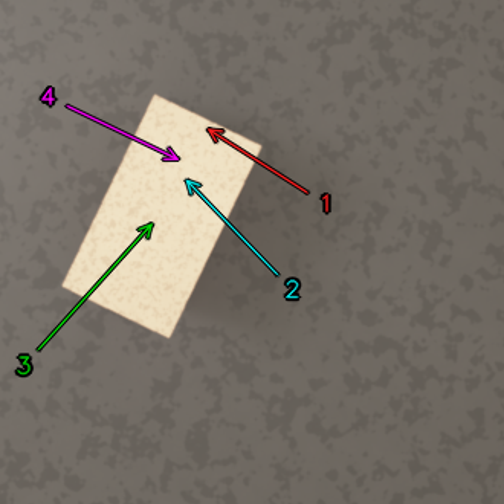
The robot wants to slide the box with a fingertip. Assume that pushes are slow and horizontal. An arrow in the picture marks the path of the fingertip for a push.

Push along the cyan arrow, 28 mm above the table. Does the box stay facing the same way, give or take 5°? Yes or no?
No
